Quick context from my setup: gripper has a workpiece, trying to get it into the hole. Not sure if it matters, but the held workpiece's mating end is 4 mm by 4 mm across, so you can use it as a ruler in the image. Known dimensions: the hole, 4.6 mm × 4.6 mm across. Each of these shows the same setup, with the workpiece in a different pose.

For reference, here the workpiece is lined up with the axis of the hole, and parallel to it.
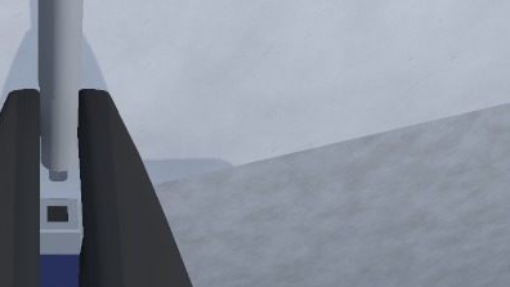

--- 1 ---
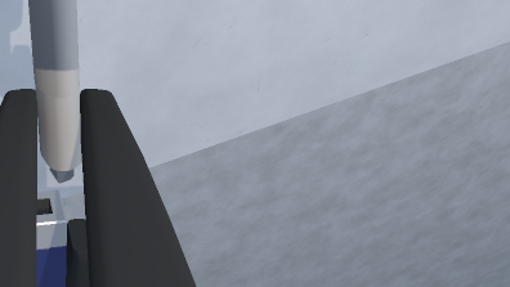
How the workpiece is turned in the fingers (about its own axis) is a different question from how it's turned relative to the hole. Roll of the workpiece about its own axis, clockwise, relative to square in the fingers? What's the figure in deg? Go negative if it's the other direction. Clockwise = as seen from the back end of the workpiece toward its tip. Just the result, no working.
-24
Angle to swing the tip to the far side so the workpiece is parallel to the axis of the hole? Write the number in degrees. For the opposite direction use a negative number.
0
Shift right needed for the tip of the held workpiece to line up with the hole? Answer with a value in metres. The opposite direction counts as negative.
-0.0048

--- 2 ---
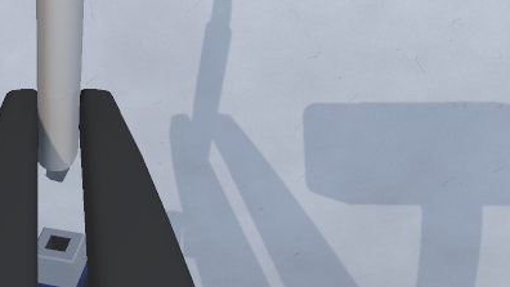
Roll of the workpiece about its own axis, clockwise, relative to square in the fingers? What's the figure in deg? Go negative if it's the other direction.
21
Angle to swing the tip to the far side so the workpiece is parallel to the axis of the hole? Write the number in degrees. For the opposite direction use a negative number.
-11
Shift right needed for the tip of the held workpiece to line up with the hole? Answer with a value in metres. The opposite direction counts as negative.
-0.0010

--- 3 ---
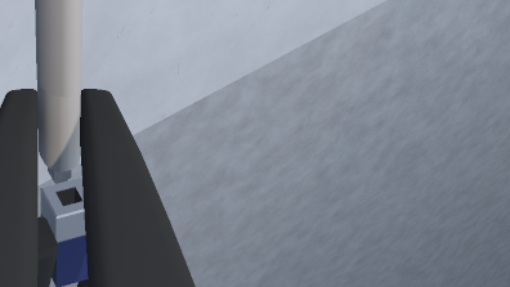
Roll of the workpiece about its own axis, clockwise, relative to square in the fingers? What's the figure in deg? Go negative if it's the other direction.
-21
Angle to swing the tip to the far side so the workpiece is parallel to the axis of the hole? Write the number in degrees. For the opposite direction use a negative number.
0
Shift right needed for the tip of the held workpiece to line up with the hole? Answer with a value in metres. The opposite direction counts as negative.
0.0022

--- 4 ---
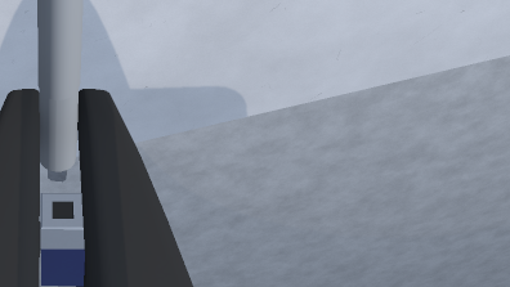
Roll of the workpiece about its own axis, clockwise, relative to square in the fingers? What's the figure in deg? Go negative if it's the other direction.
7
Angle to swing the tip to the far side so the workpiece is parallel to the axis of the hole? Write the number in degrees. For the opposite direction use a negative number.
5
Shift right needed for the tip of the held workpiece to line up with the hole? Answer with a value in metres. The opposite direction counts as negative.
0.0012

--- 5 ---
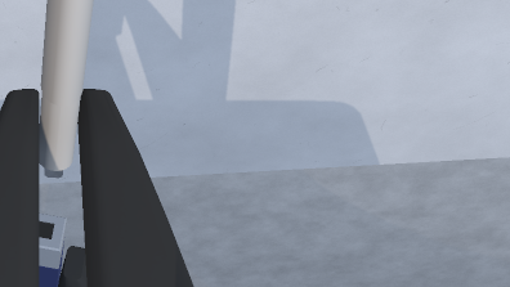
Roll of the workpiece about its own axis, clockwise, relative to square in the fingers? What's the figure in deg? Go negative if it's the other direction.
3
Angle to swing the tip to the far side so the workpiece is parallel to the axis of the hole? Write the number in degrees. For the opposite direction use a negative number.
0
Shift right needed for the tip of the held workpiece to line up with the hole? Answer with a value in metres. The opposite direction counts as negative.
-0.0012

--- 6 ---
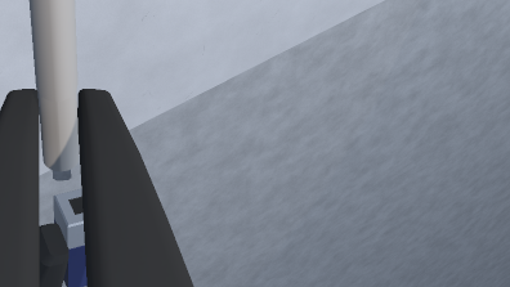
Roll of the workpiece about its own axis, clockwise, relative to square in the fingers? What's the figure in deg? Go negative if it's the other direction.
0
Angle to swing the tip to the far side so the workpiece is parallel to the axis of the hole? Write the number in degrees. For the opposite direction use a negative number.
-1
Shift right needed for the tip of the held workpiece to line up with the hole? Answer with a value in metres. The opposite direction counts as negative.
0.0043

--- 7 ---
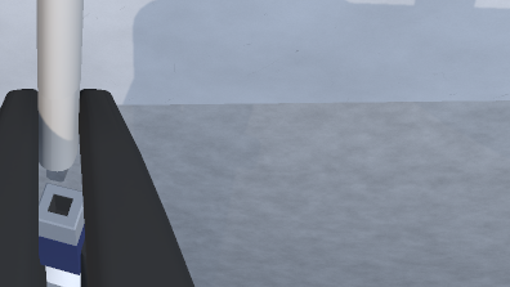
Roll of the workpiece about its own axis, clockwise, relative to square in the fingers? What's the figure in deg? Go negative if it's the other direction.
17
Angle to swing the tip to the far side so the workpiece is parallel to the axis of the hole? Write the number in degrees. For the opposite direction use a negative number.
12
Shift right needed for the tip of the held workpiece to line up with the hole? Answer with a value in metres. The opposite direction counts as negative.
-0.0001
